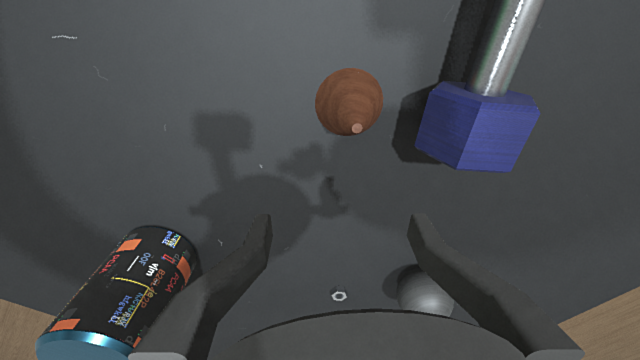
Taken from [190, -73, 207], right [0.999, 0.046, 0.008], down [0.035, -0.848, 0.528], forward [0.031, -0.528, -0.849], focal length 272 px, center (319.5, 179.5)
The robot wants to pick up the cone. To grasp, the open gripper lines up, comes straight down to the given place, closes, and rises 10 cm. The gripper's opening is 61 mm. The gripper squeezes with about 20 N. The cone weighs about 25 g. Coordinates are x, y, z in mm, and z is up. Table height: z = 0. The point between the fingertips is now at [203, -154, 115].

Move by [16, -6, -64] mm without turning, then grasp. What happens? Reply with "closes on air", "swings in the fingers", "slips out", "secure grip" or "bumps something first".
closes on air

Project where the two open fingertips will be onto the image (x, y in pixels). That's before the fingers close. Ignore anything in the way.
[310, 168] and [402, 168]

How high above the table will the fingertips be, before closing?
51 mm
